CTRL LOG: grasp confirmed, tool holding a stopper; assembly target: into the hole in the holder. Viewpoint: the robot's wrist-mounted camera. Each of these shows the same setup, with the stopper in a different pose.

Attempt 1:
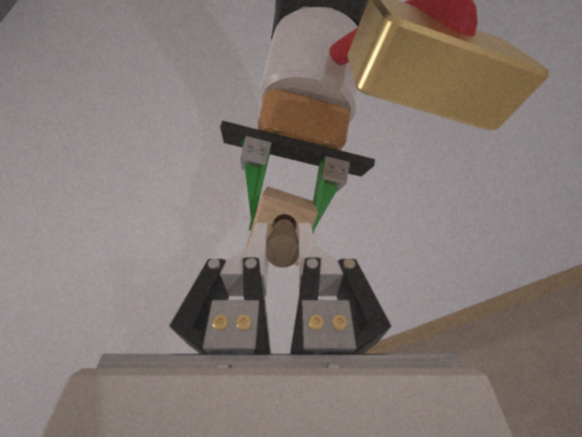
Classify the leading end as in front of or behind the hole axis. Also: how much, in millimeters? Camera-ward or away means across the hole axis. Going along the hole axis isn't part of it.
0.0 mm
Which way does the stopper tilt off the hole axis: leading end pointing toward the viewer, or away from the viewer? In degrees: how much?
0°
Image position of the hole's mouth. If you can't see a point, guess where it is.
[284, 226]

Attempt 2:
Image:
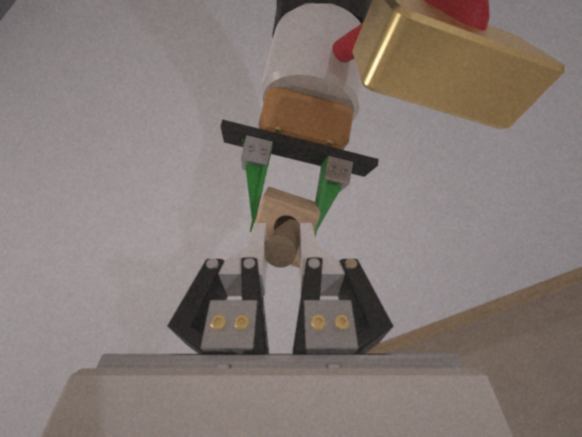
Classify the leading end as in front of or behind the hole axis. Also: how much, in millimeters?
Behind, 0.2 mm
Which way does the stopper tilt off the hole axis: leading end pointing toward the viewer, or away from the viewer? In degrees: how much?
0°
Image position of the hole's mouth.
[286, 227]

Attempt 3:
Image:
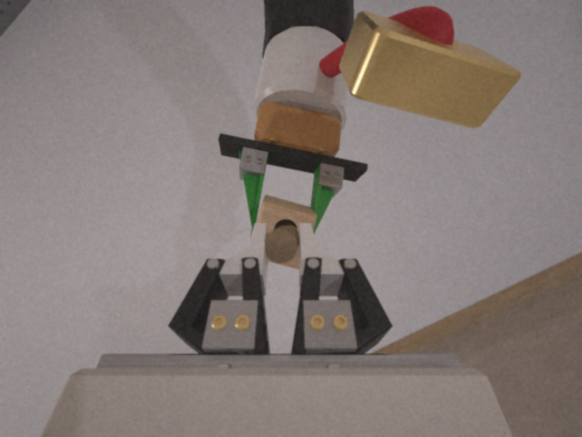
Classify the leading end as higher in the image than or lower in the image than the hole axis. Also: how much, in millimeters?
Higher, 0.2 mm
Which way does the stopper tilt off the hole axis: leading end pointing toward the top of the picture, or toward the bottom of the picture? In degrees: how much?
Down, 6°
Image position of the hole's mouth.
[285, 231]

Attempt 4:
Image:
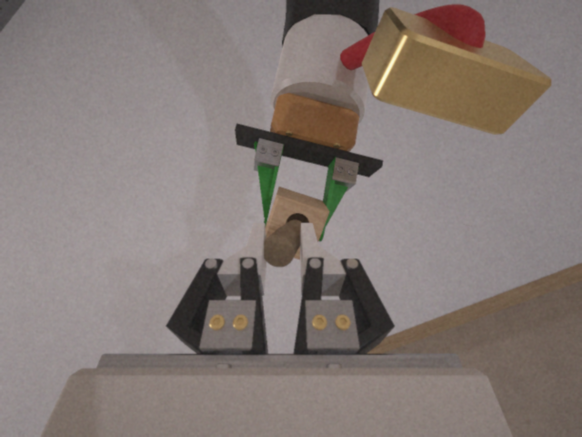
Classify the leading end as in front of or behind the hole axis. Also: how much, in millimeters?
In front, 1.2 mm
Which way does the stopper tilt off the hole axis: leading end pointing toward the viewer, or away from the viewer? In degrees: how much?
Away, 1°
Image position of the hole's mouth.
[297, 224]

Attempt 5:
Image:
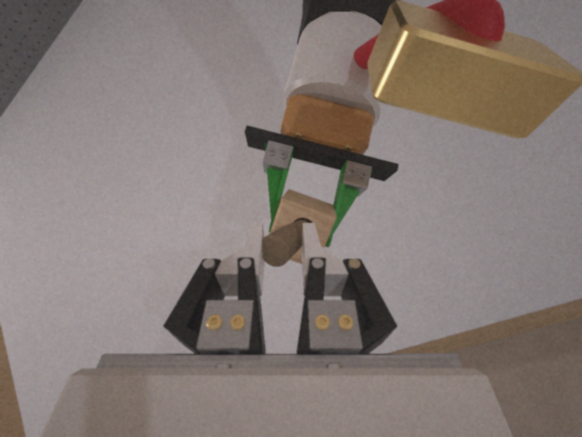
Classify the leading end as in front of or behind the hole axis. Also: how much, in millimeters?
In front, 2.8 mm
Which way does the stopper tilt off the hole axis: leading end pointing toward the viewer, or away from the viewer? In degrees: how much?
Toward, 3°
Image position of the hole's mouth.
[302, 229]

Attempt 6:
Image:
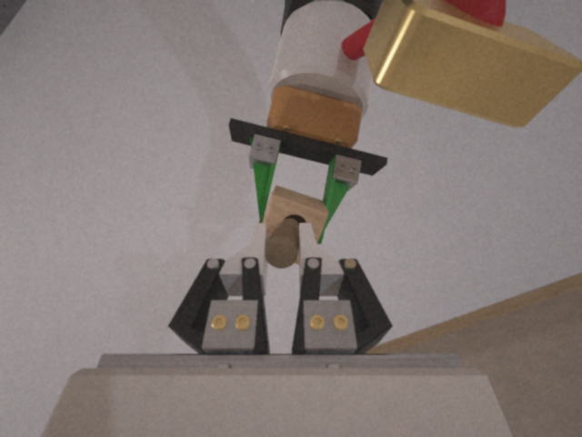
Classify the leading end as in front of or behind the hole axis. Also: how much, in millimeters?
Behind, 0.2 mm
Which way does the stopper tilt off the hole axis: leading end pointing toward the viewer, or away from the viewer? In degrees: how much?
Toward, 2°
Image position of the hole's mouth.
[294, 226]

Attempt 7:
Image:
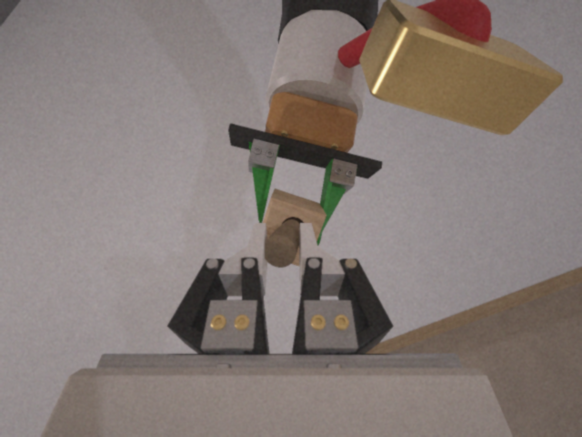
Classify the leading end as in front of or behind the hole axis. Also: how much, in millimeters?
In front, 1.7 mm
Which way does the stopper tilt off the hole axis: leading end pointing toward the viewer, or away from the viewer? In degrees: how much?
0°
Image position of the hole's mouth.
[293, 228]
